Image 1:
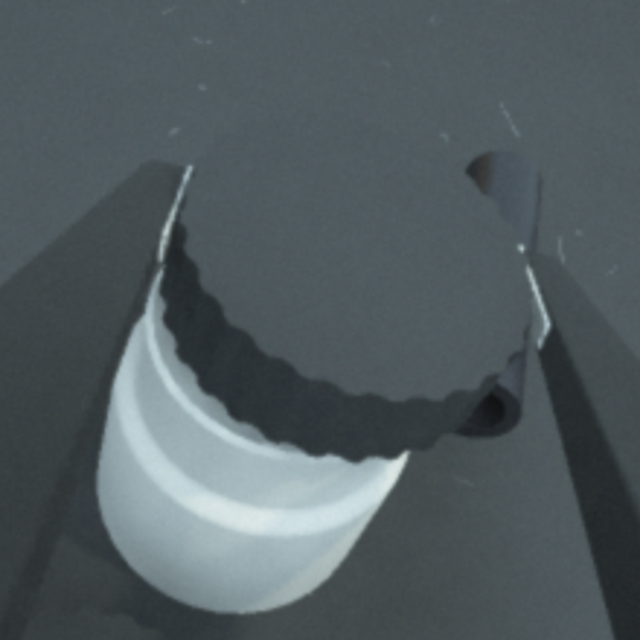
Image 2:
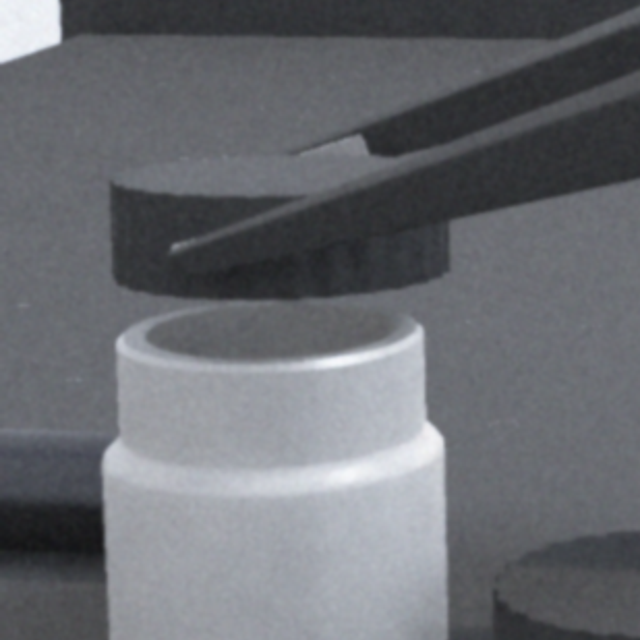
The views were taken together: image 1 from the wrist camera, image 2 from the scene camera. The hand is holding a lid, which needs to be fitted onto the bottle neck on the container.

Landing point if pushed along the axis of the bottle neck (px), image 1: (316, 338)
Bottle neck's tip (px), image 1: (297, 325)
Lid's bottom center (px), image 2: (283, 272)
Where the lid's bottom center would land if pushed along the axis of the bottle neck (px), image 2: (285, 325)
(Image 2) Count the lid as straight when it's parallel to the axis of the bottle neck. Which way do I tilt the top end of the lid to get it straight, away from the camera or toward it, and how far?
Toward the camera, 2 degrees
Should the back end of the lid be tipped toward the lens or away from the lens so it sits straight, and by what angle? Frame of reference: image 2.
Toward the lens, 2°
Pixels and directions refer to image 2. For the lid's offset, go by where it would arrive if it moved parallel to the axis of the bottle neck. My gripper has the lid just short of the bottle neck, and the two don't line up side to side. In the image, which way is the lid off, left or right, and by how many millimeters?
Right, 2.5 mm
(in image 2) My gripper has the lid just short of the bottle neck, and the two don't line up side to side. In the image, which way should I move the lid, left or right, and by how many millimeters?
Left, 2.5 mm
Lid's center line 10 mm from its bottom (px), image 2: (282, 217)
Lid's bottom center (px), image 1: (331, 306)
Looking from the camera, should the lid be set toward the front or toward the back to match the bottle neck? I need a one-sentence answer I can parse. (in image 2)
It should be set toward the front.
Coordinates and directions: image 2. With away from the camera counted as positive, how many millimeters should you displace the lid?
-3.6 mm
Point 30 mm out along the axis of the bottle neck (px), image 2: (266, 164)
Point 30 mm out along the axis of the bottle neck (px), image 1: (343, 213)
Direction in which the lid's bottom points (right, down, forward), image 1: [-0.32, 0.65, 0.69]
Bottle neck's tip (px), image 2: (271, 330)
